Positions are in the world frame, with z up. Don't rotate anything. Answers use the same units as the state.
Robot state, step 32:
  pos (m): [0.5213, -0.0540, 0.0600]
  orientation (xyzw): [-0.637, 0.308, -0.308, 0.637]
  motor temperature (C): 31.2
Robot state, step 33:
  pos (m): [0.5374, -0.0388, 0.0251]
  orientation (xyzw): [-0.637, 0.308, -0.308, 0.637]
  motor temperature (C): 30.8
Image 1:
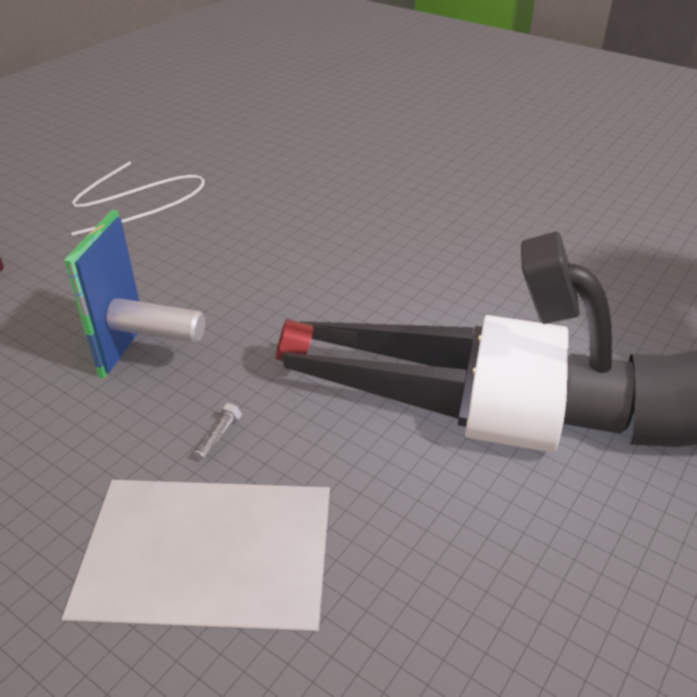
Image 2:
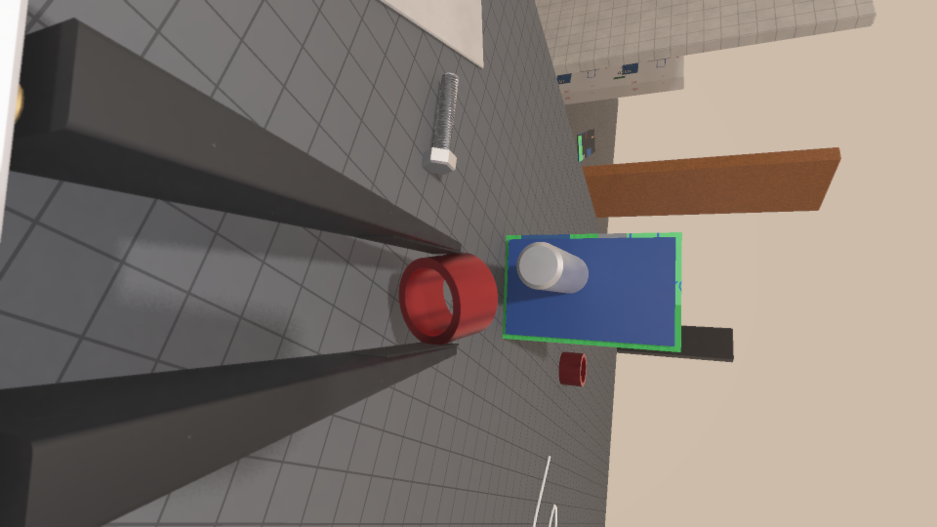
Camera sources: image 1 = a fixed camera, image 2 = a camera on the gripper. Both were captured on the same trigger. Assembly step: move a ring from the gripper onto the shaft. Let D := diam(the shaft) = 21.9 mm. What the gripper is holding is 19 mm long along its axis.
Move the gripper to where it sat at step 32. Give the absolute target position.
[0.5213, -0.0540, 0.0600]
